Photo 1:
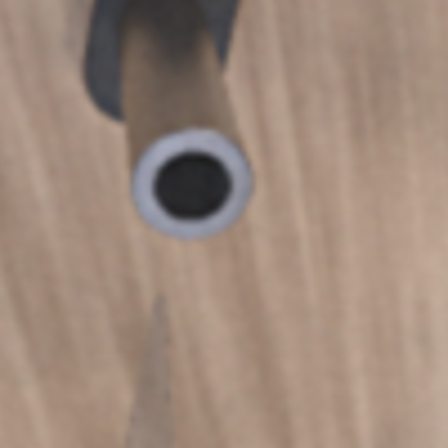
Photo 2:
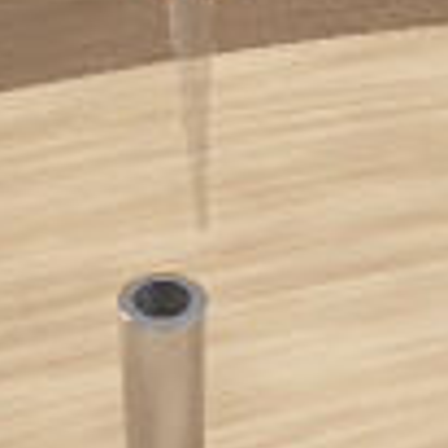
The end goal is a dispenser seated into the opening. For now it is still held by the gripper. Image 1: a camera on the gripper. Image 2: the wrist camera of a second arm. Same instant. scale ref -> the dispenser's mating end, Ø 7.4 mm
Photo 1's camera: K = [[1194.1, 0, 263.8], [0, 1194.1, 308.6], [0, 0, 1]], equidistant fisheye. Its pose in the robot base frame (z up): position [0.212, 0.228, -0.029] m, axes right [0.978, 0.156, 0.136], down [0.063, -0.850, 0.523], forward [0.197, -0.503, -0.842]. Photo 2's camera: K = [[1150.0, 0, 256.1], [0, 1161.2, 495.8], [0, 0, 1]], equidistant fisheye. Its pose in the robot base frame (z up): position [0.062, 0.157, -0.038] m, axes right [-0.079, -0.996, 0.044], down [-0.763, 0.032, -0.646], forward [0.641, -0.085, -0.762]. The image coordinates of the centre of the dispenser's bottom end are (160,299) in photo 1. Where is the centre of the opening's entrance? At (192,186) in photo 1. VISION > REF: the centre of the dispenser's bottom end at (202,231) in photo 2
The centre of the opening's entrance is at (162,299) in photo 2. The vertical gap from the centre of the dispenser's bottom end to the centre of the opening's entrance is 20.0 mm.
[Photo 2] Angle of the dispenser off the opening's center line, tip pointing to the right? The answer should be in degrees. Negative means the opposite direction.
+3.2

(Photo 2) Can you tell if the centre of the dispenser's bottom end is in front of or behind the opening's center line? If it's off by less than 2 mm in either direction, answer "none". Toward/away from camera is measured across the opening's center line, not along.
In front

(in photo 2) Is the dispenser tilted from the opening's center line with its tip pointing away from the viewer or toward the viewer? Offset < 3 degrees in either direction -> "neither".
Away

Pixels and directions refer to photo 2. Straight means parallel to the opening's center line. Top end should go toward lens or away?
away
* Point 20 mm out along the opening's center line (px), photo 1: (205,253)
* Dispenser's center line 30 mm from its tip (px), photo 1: (151,423)
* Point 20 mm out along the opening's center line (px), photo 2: (161,215)
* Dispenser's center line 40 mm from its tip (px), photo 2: (192,46)
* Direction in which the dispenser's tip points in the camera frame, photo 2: [0.01, 0.56, 0.83]
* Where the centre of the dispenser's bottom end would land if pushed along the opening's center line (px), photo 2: (200,315)
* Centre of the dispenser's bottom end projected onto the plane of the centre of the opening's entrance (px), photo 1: (152,228)

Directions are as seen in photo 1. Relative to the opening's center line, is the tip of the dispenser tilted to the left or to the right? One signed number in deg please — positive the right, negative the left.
+4.9
